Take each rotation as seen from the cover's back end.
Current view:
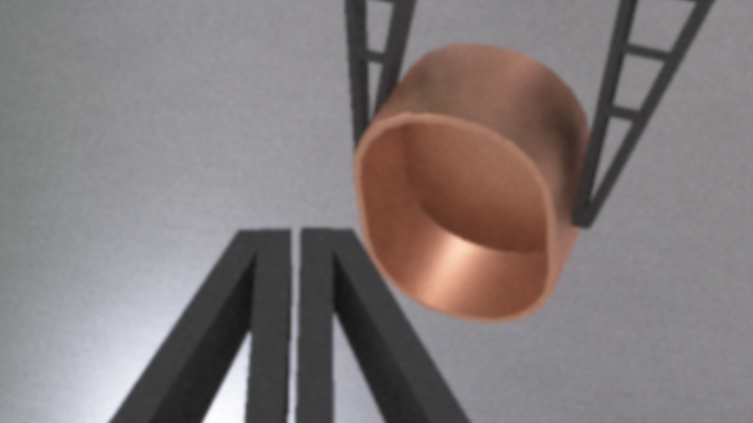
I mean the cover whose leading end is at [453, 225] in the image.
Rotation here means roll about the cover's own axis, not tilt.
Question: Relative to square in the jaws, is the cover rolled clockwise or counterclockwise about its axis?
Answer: Clockwise
